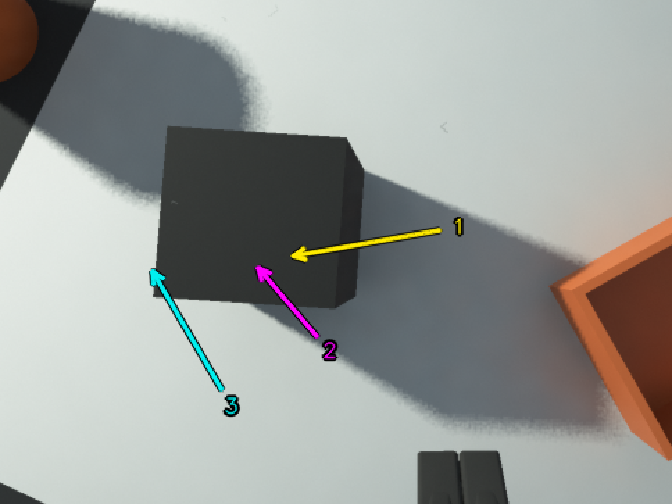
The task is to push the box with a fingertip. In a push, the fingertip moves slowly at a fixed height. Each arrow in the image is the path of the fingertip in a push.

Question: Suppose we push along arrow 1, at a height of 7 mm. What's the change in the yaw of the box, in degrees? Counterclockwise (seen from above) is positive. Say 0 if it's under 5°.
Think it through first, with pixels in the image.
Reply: The push goes from (439, 230) to (293, 255).
In the image, it goes mostly left.
The center of mass is at (275, 223). Projected to the push's height, it's at (291, 227).
The push's line passes below the center of mass.
Pushing left, below the center of mass, turns it clockwise.
Answer: -29
